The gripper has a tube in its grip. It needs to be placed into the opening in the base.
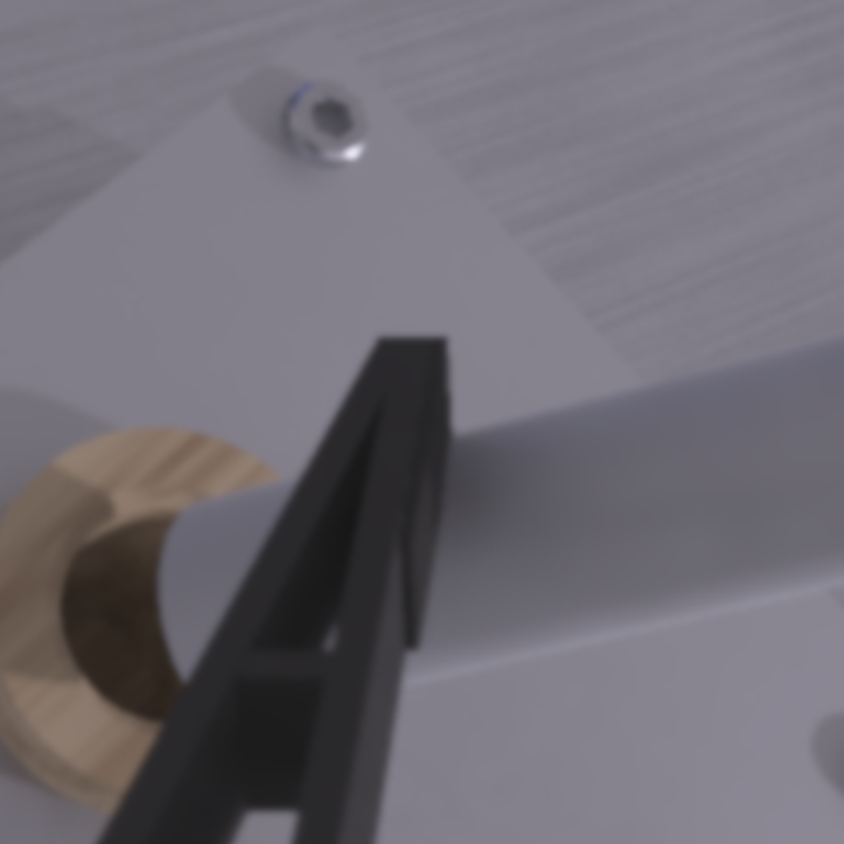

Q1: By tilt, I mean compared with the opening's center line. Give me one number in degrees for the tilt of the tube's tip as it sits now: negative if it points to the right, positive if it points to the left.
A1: +33°
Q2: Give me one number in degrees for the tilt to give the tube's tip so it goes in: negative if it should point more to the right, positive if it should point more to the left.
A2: -33°
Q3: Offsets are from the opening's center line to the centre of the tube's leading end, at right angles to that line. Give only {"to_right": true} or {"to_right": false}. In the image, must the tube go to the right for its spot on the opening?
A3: {"to_right": false}
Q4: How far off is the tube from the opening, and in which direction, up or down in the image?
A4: 1 mm down
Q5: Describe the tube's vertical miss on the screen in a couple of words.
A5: Too far down
